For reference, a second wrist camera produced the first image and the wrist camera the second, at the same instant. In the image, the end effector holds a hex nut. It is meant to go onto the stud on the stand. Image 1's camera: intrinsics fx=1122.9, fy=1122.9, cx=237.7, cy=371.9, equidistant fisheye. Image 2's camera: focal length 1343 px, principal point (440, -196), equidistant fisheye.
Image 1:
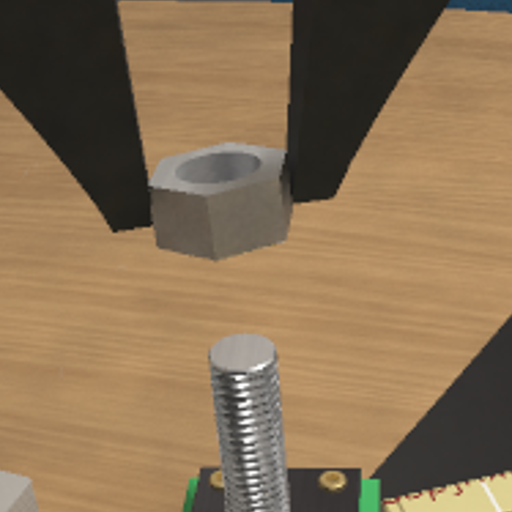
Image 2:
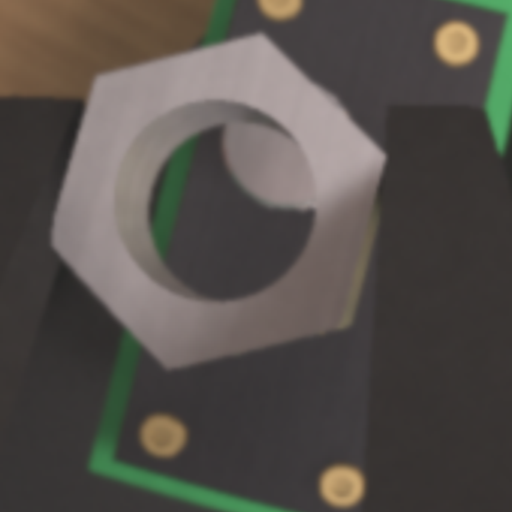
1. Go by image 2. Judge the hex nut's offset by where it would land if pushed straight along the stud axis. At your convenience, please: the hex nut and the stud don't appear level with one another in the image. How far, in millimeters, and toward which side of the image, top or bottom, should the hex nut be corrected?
Toward the top, 6.1 mm
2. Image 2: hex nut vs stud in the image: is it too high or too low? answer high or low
low
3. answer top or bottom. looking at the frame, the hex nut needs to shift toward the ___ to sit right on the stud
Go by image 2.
top
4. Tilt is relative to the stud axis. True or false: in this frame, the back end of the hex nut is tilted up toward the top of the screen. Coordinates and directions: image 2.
True
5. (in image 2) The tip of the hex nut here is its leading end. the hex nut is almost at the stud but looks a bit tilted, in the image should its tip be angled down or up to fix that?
its tip should be angled up.
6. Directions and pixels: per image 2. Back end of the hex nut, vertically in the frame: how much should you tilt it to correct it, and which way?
5°, down
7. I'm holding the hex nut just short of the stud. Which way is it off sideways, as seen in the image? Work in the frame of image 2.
Left.
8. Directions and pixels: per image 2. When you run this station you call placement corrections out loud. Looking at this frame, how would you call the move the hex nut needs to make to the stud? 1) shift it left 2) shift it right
2
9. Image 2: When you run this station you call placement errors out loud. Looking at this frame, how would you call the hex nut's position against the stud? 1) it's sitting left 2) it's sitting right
1
